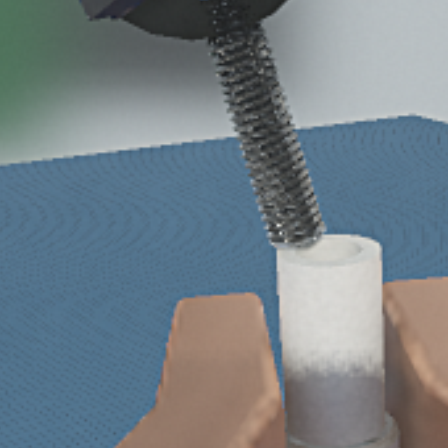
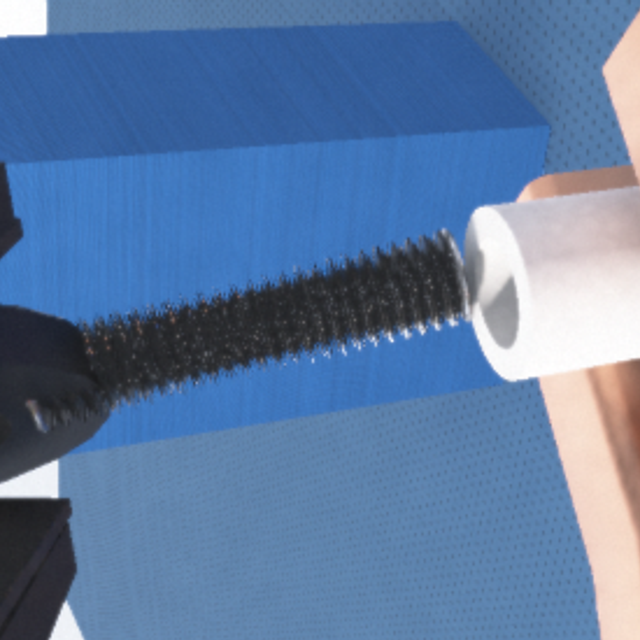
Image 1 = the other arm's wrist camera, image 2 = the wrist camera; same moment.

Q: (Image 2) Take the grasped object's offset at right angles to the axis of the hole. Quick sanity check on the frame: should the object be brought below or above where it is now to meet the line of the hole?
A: Below
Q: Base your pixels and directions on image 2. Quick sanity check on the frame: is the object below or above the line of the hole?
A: Above
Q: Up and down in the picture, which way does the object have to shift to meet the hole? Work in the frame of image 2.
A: Down
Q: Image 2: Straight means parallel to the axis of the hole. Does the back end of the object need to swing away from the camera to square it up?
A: No
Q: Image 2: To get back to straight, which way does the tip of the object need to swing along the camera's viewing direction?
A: Away from the camera
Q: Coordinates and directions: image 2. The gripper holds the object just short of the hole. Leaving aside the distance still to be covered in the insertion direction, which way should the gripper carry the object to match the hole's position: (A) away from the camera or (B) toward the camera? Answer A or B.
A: B
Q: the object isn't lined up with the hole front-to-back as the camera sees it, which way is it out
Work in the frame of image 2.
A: back, away from the camera
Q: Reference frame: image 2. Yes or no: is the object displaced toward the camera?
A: No
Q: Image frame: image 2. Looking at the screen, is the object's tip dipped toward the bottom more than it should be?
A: No
